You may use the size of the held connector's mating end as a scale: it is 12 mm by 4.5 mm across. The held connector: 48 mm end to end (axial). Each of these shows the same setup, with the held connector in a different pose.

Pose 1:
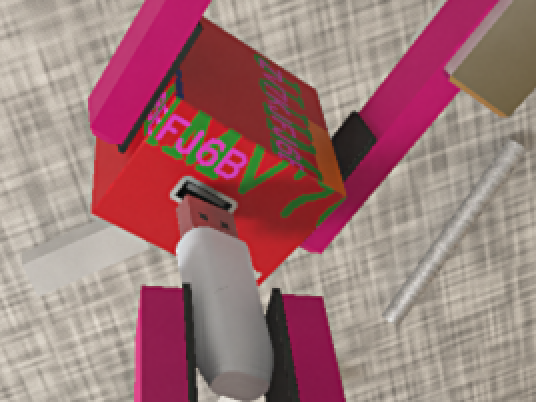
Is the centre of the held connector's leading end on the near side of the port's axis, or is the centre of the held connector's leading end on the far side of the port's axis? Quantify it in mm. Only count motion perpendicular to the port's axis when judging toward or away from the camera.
0.0 mm
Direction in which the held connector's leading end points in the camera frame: [-0.08, -0.77, 0.64]

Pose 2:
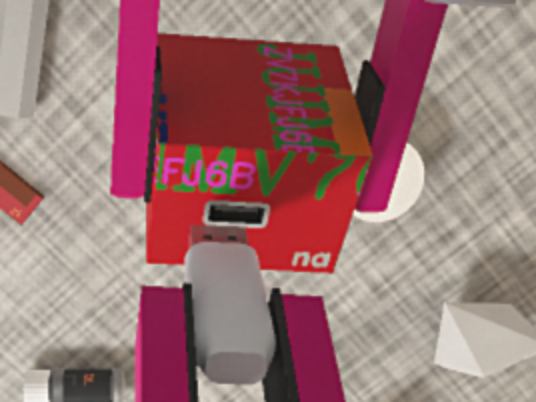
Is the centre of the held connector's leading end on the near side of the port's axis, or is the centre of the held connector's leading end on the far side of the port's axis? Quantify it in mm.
Far side, 0.4 mm
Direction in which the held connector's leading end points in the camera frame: [0.00, -0.61, 0.79]

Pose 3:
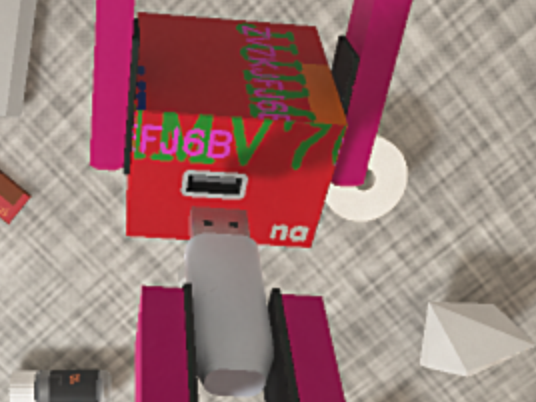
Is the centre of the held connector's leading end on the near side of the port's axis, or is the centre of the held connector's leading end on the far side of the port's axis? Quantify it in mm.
0.0 mm
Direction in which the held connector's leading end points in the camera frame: [0.00, -0.74, 0.68]

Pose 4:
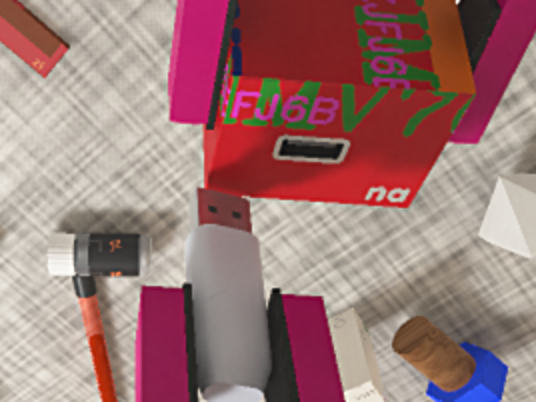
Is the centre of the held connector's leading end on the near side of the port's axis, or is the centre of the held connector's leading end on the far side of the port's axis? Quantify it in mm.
Far side, 9.3 mm
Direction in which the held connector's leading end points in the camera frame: [0.00, -0.84, 0.54]
